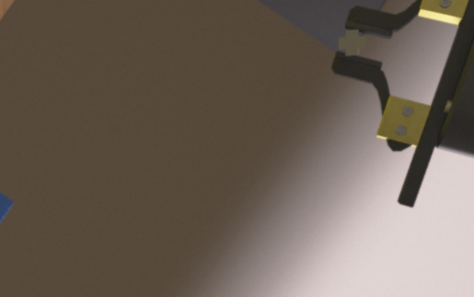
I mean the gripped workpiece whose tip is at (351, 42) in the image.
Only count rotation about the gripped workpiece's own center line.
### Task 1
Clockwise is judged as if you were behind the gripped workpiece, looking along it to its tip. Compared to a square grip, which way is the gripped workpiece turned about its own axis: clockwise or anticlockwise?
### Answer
clockwise

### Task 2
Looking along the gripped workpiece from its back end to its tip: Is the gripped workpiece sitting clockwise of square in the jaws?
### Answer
yes

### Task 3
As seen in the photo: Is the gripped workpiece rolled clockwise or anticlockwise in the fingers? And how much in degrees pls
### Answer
17 degrees anticlockwise

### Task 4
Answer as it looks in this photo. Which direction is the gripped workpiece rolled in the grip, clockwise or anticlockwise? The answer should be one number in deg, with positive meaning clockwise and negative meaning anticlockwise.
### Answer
-17
